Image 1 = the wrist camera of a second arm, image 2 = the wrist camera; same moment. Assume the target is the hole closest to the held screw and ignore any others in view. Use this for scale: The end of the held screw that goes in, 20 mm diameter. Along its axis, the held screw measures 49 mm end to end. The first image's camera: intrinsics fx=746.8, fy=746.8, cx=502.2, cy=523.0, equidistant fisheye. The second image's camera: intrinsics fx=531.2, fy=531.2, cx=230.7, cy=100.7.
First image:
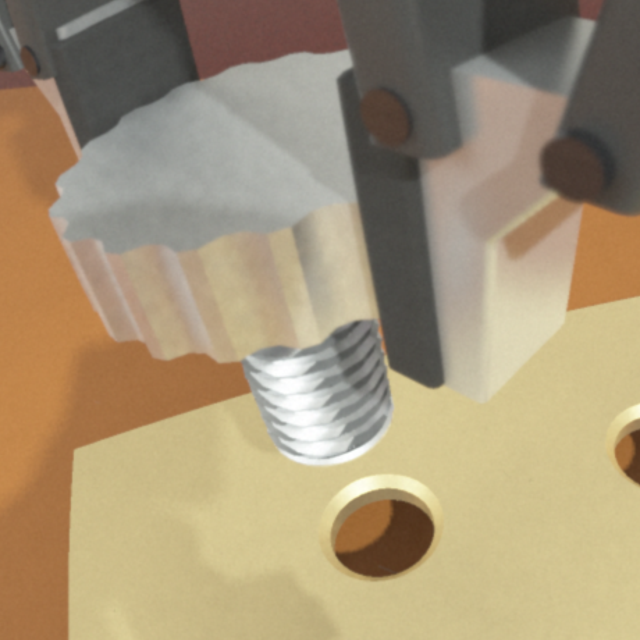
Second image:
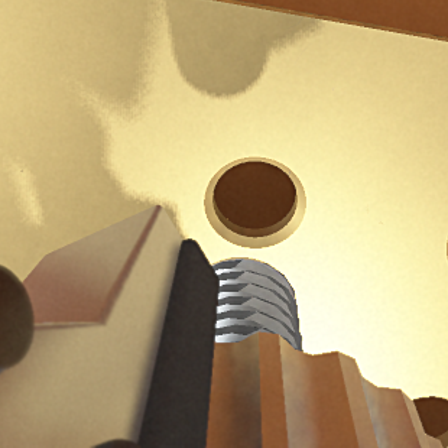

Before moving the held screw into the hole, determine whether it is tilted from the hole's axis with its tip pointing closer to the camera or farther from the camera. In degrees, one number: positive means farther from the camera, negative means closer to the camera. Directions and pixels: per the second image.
0
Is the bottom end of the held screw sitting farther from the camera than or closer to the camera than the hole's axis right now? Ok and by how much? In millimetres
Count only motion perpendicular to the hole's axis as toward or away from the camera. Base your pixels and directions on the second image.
Farther, 1.5 mm
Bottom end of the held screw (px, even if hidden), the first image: (332, 419)
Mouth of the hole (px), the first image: (380, 525)
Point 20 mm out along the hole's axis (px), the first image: (361, 460)
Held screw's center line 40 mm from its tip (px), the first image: (269, 194)
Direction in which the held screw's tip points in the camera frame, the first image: [0.03, 0.56, 0.83]
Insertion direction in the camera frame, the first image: [0.03, 0.55, 0.83]
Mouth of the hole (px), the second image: (255, 204)
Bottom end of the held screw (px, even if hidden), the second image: (240, 302)
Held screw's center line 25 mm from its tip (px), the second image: (239, 425)
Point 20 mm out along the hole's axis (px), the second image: (256, 252)
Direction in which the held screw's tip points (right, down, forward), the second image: [0.03, -0.29, 0.96]
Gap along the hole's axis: 33.4 mm
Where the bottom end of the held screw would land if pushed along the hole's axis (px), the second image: (242, 209)
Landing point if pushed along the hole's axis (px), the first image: (369, 537)
